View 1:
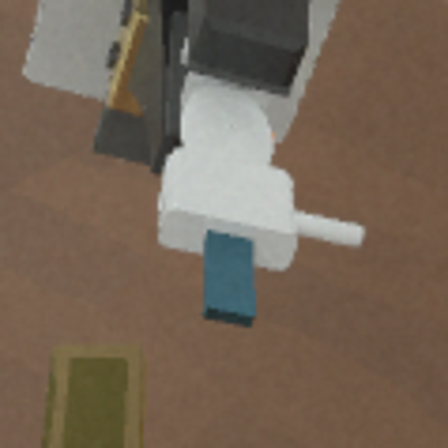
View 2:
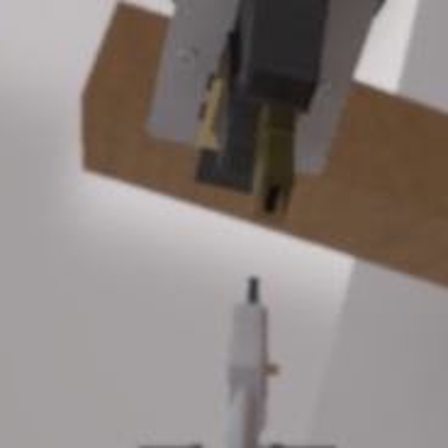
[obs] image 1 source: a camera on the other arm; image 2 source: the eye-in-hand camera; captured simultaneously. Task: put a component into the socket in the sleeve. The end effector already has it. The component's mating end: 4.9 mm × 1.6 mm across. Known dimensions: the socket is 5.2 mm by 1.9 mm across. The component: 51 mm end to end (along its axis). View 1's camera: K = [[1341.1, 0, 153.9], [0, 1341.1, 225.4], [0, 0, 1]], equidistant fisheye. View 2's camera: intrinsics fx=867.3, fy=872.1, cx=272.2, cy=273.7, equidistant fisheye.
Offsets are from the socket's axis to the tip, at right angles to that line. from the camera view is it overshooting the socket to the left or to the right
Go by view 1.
to the right
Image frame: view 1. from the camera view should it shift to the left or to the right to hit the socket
to the left
